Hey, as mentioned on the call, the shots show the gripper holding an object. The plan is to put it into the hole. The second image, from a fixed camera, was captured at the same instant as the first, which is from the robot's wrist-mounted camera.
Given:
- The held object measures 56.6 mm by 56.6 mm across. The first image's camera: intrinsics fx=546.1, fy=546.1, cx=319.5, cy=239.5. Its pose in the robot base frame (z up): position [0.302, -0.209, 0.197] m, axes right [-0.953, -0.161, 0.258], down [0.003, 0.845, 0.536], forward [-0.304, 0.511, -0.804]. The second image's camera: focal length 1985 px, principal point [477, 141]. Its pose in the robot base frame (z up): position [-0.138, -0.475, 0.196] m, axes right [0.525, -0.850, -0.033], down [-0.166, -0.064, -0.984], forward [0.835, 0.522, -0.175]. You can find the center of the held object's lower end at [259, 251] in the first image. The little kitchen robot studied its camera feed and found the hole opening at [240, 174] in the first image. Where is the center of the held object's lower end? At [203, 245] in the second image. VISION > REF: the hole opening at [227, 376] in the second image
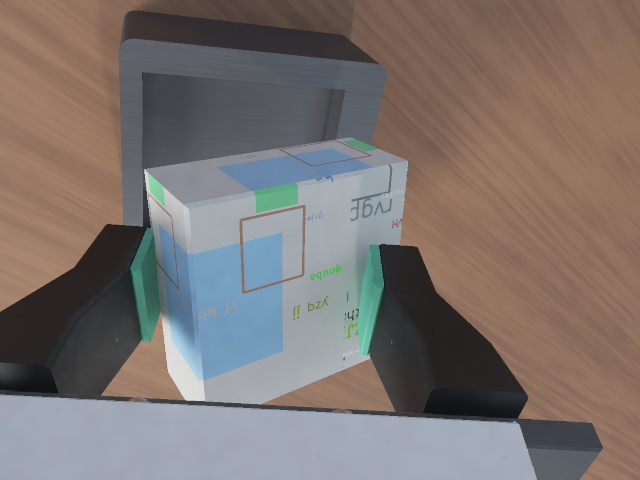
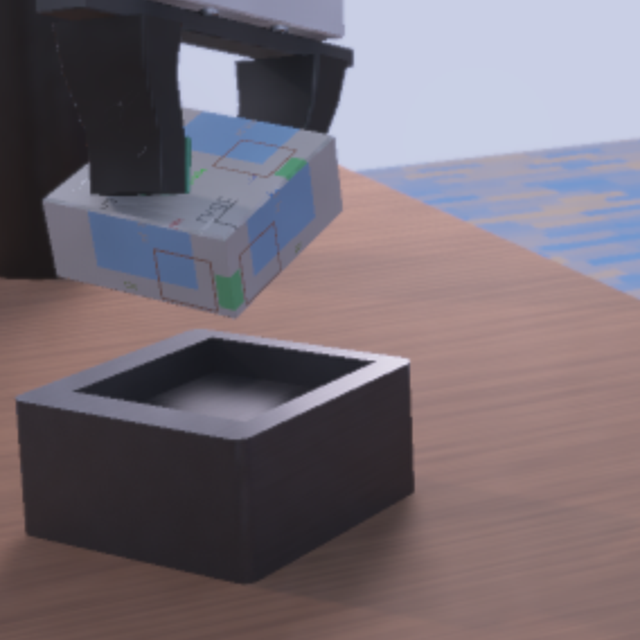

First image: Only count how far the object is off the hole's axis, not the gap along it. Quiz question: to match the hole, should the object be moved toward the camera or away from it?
Toward it
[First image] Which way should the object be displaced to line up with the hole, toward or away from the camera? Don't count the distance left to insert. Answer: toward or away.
toward
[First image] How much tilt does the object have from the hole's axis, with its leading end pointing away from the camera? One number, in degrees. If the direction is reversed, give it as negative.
2
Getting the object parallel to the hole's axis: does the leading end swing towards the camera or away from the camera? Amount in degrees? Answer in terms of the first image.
Towards, 2°
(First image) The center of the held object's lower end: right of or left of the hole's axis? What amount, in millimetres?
Left, 1.7 mm
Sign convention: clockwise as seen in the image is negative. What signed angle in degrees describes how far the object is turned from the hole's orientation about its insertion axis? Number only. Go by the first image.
5
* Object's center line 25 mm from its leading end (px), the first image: [308, 293]
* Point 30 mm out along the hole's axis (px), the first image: [256, 221]
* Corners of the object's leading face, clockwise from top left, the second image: [62, 277], [175, 179], [339, 214], [235, 318]
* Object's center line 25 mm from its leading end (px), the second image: [191, 166]
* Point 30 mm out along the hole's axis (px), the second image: [221, 270]
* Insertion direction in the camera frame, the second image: [0.03, 0.98, 0.18]
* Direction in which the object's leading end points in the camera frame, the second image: [0.06, 0.87, 0.49]
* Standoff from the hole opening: 36.7 mm
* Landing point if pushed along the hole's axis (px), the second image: [210, 373]
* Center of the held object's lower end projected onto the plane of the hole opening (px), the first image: [240, 189]
